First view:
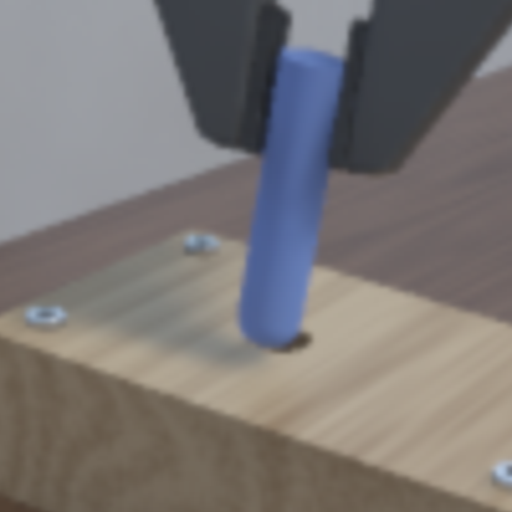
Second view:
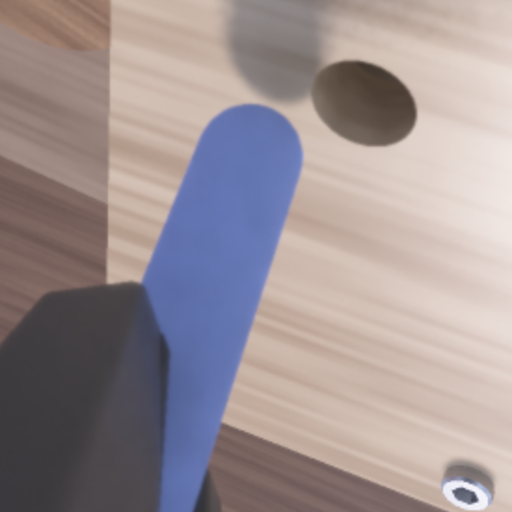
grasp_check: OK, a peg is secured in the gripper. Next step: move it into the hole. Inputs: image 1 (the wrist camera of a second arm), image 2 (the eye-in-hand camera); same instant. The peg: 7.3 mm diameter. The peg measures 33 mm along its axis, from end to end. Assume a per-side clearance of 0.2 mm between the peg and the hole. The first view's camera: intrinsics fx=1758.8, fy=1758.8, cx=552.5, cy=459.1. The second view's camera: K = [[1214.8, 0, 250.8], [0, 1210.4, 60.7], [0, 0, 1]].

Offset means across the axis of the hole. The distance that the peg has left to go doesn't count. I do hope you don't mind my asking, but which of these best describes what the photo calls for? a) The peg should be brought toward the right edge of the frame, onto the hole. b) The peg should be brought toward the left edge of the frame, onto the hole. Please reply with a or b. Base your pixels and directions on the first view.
a
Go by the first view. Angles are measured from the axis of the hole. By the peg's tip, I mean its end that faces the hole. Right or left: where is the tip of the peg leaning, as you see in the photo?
left
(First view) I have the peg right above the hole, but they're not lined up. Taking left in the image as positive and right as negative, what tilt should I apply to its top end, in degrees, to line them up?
8°
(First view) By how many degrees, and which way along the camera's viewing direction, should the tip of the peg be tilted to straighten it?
2° away from the camera
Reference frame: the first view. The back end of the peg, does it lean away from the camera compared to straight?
Yes
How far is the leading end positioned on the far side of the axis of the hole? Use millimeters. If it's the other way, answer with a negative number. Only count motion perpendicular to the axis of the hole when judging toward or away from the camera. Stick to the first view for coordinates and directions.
-6
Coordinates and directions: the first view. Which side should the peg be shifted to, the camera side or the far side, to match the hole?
The far side, 6 mm.
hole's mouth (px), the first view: x=279, y=338
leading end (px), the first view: x=264, y=345
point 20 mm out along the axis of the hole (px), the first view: x=284, y=176
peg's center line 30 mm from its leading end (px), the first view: x=310, y=88
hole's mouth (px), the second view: x=363, y=104
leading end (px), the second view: x=263, y=119
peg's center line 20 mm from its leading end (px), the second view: x=174, y=363
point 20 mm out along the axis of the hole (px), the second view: x=259, y=320
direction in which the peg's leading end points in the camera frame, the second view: [0.27, -0.68, 0.68]
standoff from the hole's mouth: 2 mm
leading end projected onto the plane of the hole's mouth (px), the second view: x=274, y=100
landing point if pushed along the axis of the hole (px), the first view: x=264, y=362
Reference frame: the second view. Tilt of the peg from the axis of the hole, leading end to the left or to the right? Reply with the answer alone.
left
